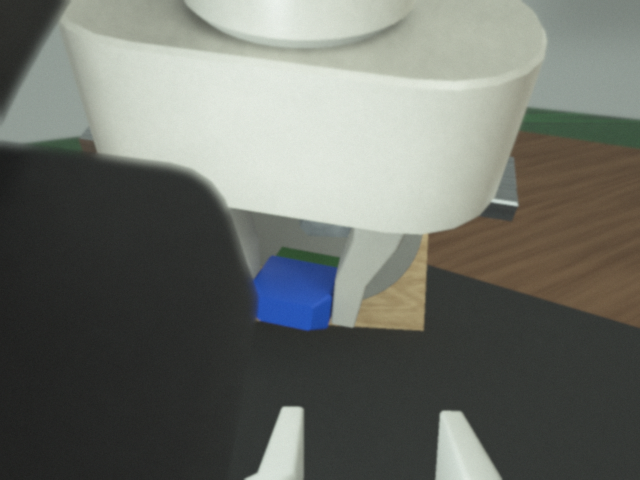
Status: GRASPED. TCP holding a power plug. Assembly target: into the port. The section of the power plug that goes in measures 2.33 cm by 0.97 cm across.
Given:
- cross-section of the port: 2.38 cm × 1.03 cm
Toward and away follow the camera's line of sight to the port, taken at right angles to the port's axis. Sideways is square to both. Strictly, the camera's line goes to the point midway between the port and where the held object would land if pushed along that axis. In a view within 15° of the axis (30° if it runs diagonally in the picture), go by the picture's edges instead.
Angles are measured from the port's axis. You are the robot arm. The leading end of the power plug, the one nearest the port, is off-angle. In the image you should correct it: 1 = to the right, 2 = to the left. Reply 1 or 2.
2
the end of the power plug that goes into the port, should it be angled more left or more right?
left
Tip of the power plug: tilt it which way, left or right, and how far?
2° to the left
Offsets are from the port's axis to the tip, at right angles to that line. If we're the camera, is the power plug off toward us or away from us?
away from us
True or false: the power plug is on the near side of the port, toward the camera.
False
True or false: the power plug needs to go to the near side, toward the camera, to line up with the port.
True
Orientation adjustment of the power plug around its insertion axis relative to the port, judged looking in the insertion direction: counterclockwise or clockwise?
counterclockwise
